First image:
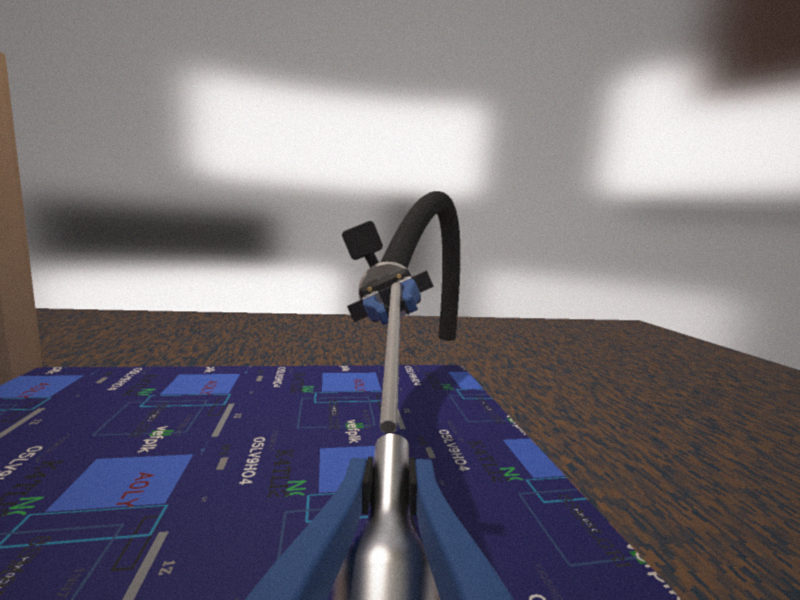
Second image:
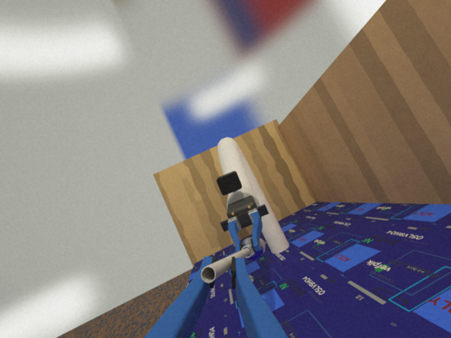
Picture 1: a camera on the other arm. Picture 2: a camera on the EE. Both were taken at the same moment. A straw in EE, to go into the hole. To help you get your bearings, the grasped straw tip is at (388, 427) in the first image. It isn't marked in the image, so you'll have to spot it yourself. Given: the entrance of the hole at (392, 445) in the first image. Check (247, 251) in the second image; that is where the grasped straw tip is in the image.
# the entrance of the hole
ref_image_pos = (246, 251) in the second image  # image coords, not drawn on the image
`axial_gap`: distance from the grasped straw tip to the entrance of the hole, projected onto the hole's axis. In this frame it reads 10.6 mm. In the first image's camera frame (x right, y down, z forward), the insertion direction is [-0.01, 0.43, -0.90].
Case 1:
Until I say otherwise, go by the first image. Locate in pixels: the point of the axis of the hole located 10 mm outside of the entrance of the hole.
(392, 428)
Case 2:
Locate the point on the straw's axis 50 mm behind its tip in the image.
(391, 363)
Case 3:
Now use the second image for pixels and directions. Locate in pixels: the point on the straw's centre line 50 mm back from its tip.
(240, 255)
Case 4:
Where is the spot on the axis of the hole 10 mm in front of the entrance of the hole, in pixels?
(245, 252)
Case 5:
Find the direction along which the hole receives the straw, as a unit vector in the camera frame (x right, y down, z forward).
[0.22, 0.29, 0.93]
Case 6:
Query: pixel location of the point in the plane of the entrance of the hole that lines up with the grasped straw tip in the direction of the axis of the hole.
(248, 251)
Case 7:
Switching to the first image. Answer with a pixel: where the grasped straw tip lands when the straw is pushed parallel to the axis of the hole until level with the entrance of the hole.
(387, 445)
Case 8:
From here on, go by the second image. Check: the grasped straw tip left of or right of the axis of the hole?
Right
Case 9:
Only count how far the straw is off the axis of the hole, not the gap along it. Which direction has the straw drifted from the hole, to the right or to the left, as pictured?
It has drifted to the right.
